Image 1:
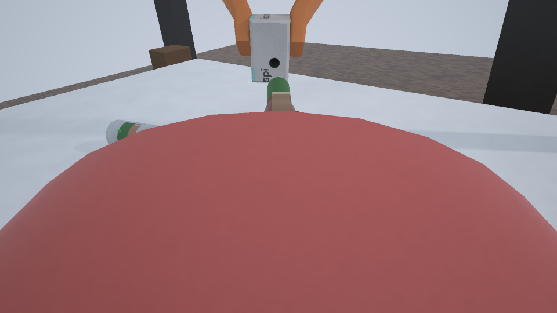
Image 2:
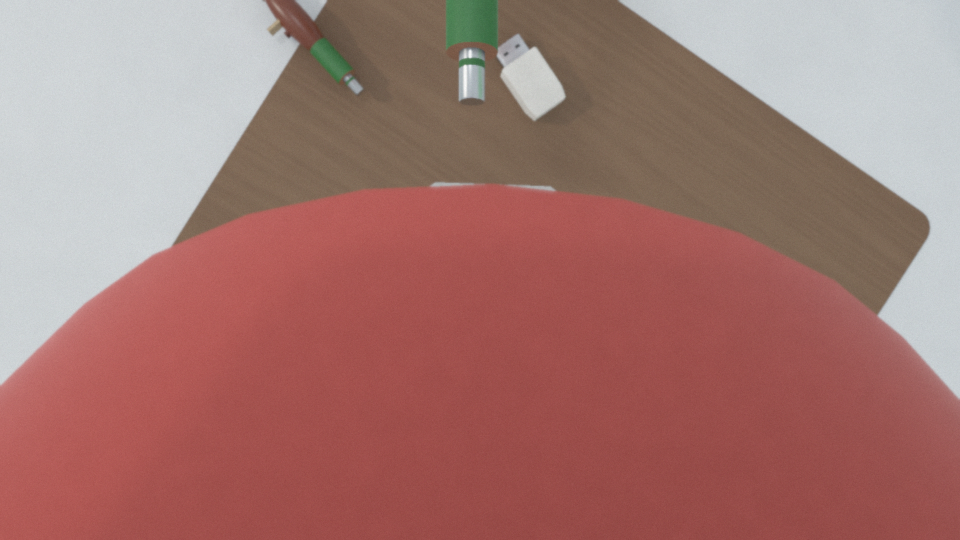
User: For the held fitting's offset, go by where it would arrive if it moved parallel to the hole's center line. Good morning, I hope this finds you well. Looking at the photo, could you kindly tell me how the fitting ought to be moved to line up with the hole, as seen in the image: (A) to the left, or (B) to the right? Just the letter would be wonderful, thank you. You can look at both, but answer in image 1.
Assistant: A
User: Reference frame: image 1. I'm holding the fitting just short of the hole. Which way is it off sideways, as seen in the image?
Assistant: Right.
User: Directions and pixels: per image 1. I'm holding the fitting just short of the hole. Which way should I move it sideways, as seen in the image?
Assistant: Left.
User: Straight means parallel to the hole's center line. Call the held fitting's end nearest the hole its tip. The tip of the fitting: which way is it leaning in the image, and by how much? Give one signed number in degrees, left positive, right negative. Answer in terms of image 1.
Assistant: 2°
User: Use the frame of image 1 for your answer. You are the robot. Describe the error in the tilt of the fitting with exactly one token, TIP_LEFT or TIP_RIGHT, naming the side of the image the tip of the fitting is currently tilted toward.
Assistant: TIP_LEFT
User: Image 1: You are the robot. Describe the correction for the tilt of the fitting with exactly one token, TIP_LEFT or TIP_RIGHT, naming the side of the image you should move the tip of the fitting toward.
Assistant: TIP_RIGHT
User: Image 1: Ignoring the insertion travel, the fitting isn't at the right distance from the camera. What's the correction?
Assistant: Bring it closer to the camera.
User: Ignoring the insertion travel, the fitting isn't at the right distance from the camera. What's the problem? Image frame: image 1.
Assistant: It's too far from the camera.
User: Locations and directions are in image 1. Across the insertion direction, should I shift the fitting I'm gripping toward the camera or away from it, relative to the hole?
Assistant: I should shift it toward the camera.
